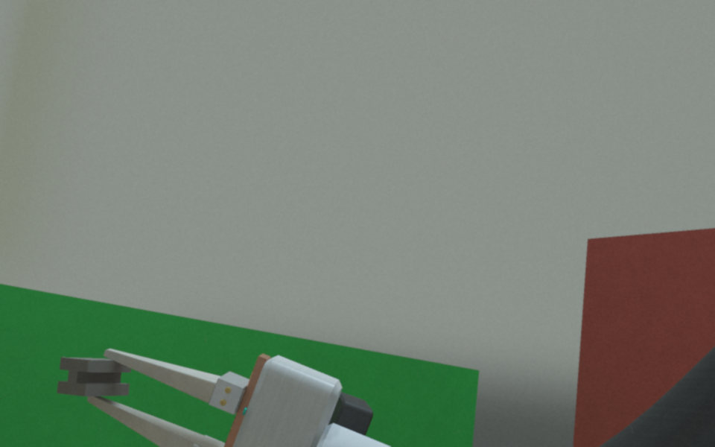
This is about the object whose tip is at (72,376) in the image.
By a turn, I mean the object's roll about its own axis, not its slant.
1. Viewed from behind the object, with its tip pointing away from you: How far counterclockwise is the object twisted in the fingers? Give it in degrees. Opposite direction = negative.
-19

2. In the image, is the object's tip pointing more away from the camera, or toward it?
Toward

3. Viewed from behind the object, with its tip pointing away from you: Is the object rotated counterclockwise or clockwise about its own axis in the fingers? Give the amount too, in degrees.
Clockwise, 19 degrees
